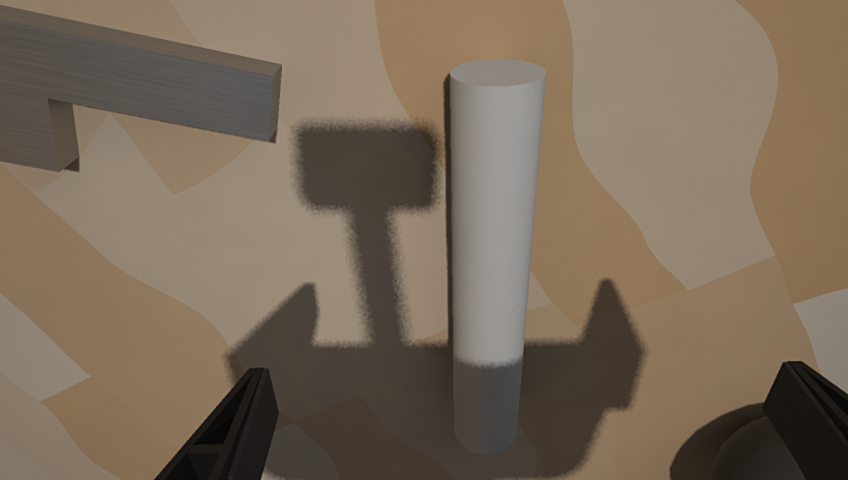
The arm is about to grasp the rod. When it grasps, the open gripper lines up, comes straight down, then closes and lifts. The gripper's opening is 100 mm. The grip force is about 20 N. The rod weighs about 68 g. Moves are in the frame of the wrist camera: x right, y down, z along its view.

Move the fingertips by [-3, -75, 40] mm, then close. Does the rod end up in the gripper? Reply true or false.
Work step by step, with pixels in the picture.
Open fingertips: [300, 77] and [667, 71]
Their height above the table: 11 mm
Way in: clear.
The fingers overlap it by 15 mm from their tips.
Width at the pads: 25 mm
Once gripped, the pads press on it head-on.
Weight: about 68 g
Center of mass: [490, 287], 71 mm horizontally from the middle of where it's gripped
The pads can hold that.
Answer: true
